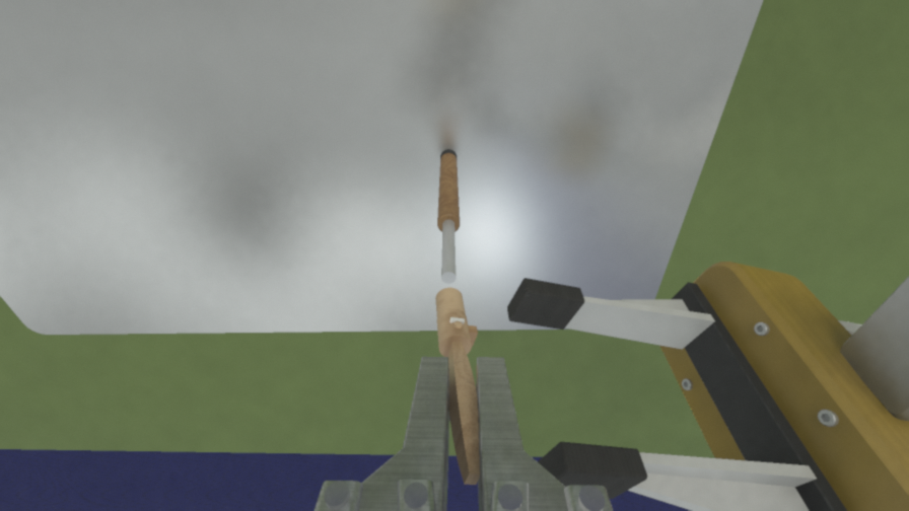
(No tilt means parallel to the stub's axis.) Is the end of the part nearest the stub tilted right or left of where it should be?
left
